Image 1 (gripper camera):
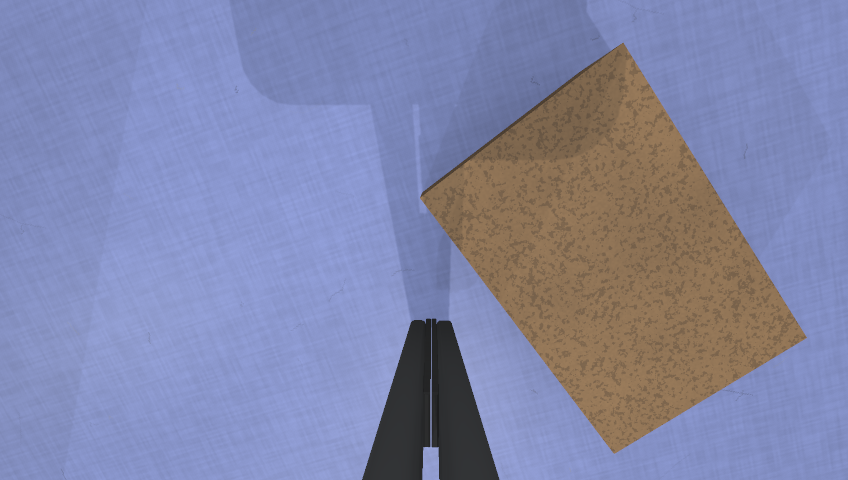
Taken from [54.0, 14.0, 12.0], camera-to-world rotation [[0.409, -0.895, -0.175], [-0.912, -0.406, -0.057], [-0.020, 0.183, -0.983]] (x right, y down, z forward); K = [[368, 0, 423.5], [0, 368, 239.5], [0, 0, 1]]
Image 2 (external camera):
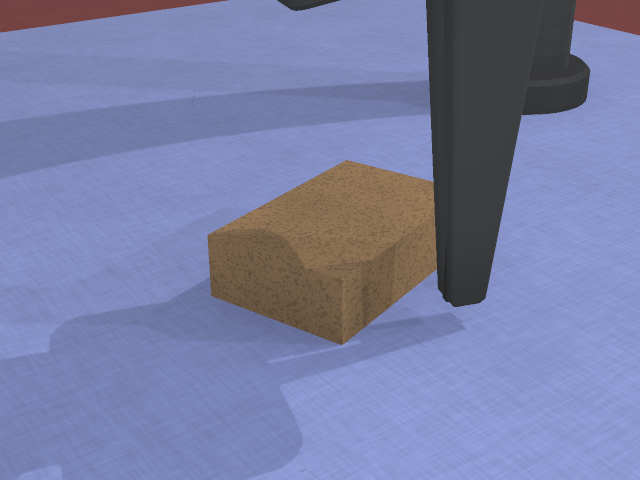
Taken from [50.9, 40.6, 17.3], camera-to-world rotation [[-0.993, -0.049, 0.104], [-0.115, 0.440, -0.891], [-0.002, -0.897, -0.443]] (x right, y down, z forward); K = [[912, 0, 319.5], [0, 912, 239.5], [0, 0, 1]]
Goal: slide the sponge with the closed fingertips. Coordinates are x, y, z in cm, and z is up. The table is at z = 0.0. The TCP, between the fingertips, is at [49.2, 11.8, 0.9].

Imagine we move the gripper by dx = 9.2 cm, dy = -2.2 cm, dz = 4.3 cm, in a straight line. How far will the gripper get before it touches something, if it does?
About 1.9 cm

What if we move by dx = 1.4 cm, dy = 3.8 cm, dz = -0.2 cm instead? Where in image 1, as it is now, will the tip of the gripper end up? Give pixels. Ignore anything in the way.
[340, 250]

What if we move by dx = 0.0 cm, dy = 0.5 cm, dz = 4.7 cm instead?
[405, 432]

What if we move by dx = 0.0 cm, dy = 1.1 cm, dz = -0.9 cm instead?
[402, 313]

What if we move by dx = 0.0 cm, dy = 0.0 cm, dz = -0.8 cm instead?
[431, 327]

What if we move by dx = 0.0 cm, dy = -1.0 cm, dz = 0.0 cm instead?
[458, 349]
